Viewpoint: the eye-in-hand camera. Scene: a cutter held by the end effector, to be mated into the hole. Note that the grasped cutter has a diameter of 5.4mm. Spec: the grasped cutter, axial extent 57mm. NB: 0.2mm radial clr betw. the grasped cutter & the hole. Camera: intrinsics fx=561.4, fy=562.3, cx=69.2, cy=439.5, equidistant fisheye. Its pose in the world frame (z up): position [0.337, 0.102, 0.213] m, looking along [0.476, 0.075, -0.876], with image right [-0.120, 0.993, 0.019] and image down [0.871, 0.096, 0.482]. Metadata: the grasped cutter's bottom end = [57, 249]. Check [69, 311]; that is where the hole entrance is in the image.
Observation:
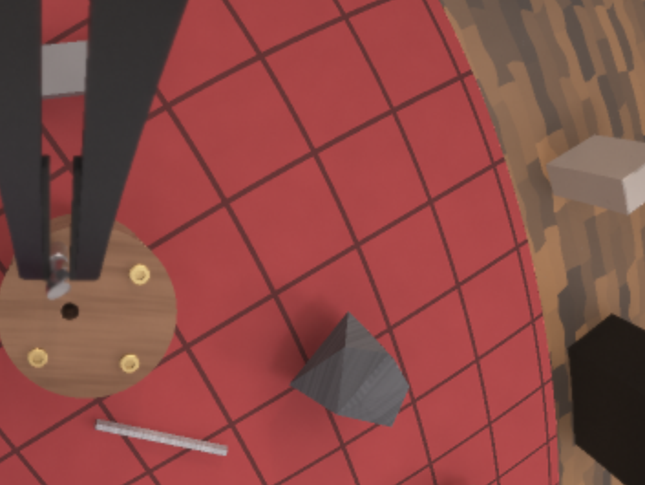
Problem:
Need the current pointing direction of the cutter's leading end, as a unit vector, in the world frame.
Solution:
[0.01, 0.00, -1.00]
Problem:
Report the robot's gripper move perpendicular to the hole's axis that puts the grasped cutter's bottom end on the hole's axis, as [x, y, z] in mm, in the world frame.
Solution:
[19.9, 6.0, 0.0]
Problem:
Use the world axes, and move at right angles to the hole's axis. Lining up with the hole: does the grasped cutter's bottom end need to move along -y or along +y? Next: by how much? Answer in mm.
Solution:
+y, 6 mm
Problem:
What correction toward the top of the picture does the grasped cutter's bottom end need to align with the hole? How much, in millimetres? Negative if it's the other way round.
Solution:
-20
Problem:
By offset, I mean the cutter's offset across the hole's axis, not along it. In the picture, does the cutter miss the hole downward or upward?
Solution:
It misses upward in the picture.
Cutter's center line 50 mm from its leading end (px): [58, 284]
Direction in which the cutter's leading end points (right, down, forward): [-0.02, -0.47, 0.88]
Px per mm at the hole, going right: 3.2
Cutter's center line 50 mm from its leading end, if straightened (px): [57, 286]
